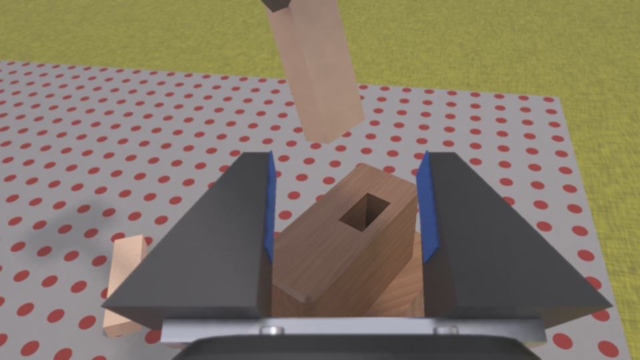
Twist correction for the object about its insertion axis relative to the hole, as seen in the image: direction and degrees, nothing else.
counterclockwise 3°
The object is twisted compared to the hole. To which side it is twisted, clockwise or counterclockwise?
Clockwise
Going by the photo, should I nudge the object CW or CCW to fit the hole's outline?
Nudge it 3° CCW.
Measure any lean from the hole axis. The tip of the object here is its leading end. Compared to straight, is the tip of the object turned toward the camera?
Yes
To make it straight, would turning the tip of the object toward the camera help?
No
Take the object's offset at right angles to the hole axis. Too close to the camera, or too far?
Too far.
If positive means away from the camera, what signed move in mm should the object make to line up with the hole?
-4.7 mm
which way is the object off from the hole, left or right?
left
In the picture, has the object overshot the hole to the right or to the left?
It has overshot to the left.
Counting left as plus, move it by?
-12.3 mm
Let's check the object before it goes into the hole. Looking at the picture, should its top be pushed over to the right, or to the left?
Right
